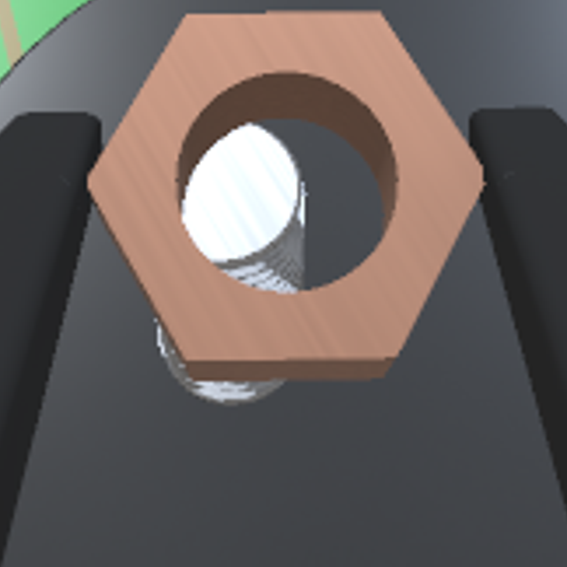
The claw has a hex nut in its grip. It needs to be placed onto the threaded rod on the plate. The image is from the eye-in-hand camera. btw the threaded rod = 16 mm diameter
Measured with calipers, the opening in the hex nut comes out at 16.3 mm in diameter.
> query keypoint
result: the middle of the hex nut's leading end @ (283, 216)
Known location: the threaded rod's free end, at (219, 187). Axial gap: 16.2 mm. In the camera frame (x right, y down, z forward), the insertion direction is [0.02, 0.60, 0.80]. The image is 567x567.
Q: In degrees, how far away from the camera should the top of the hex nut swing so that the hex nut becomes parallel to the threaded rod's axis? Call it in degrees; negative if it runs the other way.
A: 14.5
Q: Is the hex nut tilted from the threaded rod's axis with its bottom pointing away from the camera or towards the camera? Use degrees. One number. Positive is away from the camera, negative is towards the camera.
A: 14.5
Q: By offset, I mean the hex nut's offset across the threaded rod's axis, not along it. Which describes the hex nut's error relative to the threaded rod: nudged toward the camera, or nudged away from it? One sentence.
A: It's nudged toward the camera.
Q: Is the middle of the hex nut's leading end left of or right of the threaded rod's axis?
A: Right
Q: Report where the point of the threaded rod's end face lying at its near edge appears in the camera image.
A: (222, 260)
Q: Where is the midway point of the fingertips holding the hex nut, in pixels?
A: (285, 139)
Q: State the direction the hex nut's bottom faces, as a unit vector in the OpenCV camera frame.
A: [-0.01, 0.38, 0.92]
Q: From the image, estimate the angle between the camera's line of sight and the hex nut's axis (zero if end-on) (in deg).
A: 11.5 degrees
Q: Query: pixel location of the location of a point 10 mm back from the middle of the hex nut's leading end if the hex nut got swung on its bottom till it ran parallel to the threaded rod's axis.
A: (282, 158)
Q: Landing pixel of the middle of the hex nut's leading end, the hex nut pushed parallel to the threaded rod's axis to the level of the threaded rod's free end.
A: (284, 297)
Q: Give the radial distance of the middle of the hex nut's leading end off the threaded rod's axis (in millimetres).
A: 12.4 mm
